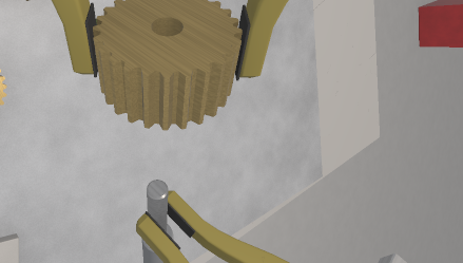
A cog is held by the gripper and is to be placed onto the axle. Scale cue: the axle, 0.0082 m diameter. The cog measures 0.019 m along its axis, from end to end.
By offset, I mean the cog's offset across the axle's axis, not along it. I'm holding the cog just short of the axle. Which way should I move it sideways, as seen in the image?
Left.

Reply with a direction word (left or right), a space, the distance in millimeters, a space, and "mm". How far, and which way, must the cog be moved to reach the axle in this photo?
left 2.5 mm

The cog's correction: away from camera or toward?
Toward the camera.

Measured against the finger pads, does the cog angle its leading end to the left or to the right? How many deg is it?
Left, 0.4°

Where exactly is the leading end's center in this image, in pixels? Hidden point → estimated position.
(165, 78)

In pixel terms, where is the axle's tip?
(157, 188)

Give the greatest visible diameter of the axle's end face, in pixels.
18 px

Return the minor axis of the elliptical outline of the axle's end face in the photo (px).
17 px

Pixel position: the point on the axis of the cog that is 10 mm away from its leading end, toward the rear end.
(166, 53)

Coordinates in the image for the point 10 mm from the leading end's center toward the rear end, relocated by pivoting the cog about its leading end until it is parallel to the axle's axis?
(166, 53)

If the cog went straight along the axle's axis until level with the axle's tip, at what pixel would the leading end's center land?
(164, 167)
